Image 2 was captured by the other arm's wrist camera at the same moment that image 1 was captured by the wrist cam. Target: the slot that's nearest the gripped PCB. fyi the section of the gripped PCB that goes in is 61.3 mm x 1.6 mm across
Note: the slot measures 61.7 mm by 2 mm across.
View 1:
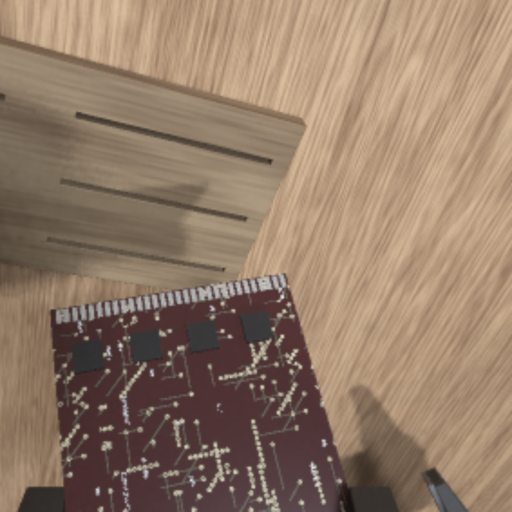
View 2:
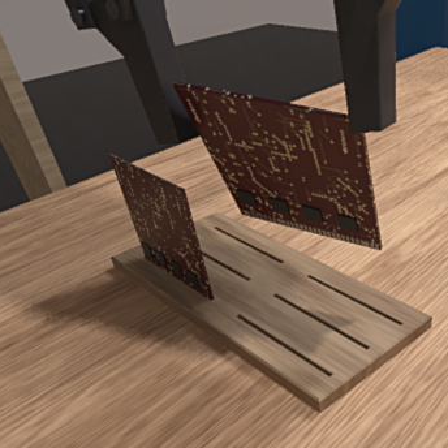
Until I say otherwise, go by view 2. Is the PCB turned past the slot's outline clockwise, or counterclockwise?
counterclockwise

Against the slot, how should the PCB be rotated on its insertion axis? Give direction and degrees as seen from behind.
Clockwise 19°

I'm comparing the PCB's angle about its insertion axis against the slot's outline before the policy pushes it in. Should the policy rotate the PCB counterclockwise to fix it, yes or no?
No.

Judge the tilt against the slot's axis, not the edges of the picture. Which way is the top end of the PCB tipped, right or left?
It's tipped left.

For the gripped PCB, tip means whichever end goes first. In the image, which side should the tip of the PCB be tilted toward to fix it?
Left

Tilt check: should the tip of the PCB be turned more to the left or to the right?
left

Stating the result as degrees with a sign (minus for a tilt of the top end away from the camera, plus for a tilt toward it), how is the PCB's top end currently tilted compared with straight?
+25°

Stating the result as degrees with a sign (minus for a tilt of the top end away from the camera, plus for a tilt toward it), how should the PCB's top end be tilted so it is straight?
-25°
